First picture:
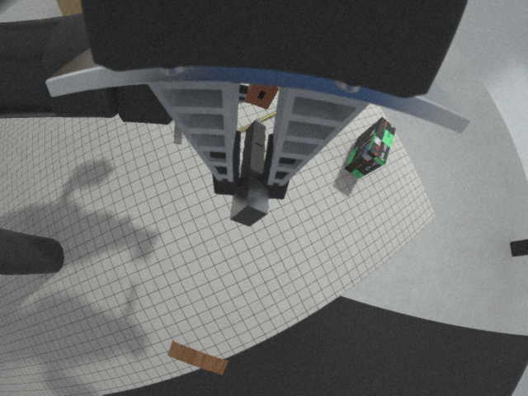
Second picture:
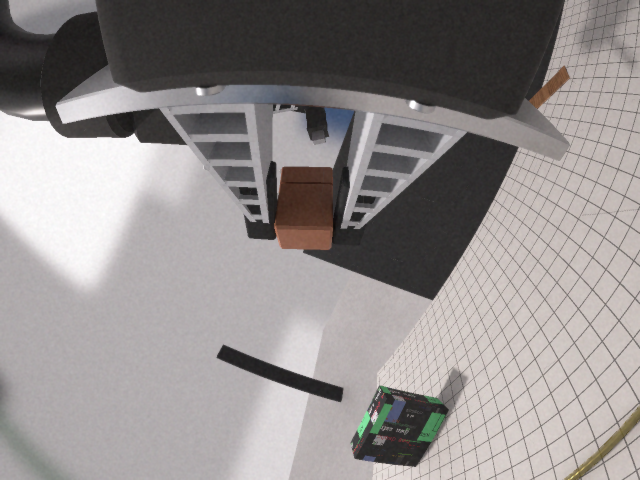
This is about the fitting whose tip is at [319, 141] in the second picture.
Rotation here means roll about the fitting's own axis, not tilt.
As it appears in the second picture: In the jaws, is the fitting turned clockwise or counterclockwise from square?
Counterclockwise

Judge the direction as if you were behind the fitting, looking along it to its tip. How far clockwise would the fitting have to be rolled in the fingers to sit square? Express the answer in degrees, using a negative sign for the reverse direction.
-30.3
